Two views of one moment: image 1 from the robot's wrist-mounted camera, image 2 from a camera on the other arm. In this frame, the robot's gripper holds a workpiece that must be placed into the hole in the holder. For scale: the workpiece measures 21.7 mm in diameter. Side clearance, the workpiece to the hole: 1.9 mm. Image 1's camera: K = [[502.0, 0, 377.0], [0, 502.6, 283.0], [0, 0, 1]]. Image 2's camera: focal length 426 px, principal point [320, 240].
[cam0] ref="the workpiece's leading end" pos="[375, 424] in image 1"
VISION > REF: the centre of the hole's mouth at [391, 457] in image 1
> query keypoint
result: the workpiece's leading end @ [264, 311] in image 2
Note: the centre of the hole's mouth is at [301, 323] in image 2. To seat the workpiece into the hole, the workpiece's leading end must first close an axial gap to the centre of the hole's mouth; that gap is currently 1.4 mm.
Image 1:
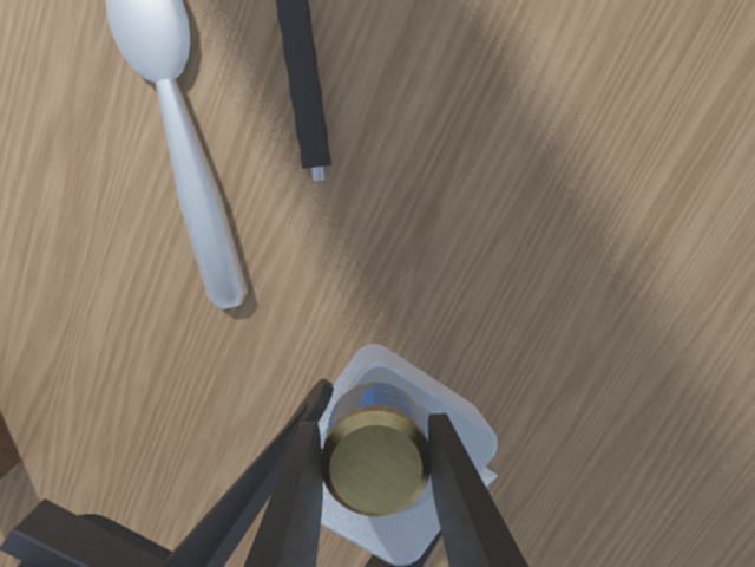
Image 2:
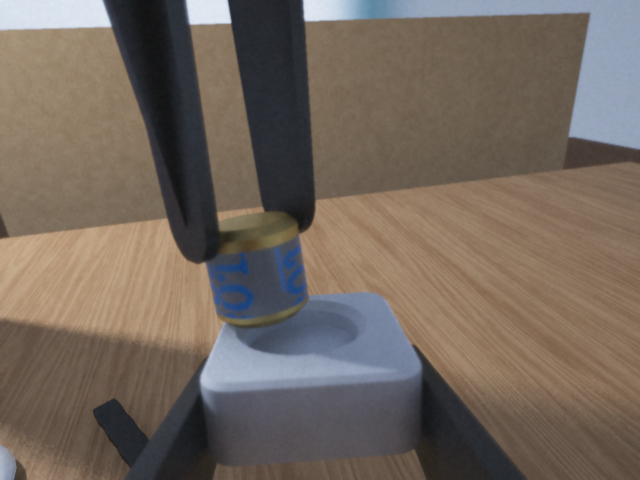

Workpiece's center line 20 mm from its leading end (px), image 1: [375, 464]
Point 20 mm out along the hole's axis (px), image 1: [404, 506]
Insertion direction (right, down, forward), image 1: [-0.10, -0.15, 0.98]
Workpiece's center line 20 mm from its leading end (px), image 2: [249, 229]
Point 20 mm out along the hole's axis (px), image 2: [296, 237]
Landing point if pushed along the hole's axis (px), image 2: [265, 316]
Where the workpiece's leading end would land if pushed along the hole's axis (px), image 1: [374, 421]
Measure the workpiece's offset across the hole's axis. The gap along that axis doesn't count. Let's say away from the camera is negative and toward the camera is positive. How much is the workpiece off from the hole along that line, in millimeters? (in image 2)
-5.9 mm
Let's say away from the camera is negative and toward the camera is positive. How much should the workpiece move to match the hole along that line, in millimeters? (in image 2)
+5.9 mm
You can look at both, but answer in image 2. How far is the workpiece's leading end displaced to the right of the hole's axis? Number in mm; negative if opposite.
-8.2
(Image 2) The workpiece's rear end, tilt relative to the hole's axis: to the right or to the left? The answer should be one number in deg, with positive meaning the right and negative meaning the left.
-6
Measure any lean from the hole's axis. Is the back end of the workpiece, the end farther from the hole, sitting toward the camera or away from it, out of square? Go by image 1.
Toward the camera
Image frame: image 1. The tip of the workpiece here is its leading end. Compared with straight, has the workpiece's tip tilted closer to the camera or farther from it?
Farther from the camera.
